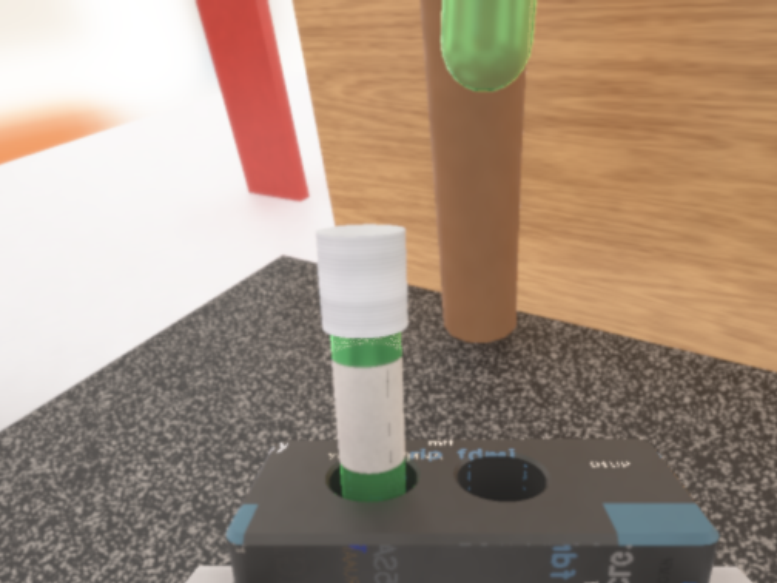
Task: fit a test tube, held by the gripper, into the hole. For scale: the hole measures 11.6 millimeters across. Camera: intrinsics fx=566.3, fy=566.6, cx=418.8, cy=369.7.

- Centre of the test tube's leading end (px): (483, 91)
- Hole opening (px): (501, 474)
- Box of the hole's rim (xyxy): [457, 452, 546, 499]
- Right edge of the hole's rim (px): (546, 476)
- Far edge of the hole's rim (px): (501, 452)
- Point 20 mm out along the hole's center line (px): (507, 327)
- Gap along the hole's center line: 45 mm
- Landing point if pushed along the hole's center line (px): (474, 497)
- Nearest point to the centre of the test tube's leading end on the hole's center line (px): (517, 95)

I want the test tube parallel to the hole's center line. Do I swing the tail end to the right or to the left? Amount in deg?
Left, 2°

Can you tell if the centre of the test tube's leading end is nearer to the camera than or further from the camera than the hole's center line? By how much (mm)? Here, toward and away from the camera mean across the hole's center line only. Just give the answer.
Nearer, 6 mm

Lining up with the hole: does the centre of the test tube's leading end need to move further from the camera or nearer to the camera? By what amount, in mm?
Further, 6 mm
